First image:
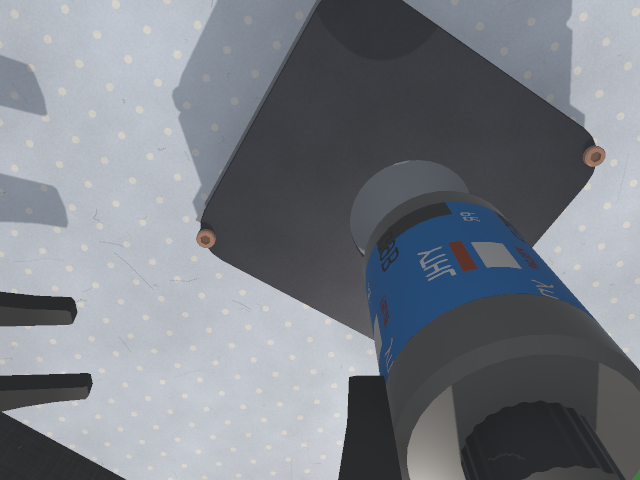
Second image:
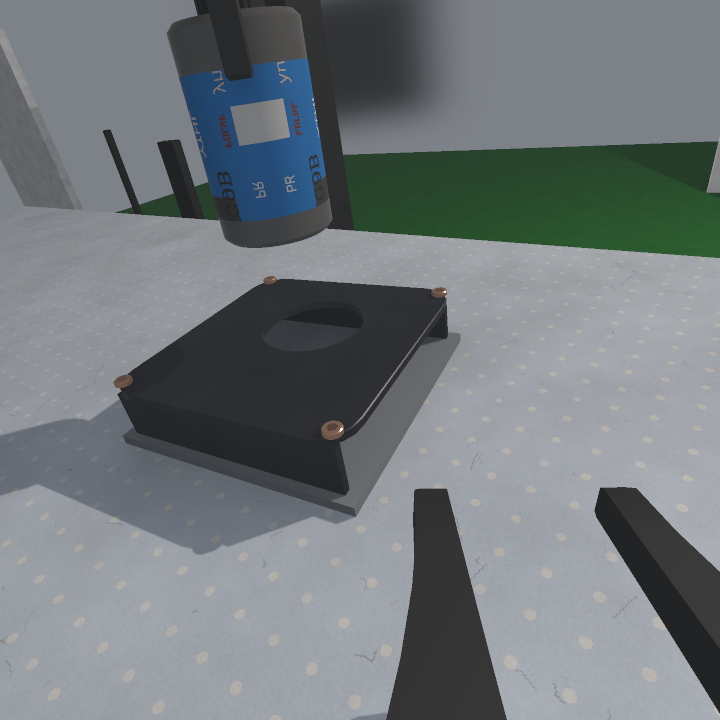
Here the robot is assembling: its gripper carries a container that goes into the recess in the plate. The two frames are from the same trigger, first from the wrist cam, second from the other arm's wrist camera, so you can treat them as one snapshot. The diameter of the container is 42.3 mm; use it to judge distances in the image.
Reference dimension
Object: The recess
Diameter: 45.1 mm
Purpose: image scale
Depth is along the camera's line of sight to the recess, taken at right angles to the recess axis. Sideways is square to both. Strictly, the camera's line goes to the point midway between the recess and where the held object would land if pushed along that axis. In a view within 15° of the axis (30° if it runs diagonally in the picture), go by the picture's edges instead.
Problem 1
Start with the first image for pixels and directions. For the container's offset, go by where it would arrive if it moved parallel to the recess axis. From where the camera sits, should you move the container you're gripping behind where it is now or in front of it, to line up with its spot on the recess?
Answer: Behind
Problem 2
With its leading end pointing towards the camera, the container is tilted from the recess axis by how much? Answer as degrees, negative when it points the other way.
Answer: 1
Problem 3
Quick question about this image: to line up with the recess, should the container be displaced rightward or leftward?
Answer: It should be displaced leftward.
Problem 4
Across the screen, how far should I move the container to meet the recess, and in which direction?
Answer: 2.1 mm to the left
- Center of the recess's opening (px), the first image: (412, 221)
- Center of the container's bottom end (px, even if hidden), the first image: (437, 260)
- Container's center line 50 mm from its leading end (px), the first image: (492, 377)
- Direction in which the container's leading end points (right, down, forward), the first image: [0.00, -0.41, 0.91]
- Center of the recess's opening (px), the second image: (313, 324)
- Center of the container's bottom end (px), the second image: (279, 230)
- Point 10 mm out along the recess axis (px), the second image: (308, 303)
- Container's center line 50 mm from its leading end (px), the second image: (247, 83)
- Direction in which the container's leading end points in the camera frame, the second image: [0.13, 0.84, 0.53]
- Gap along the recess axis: 42.5 mm
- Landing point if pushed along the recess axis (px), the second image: (301, 326)
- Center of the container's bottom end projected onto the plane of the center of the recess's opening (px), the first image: (412, 208)
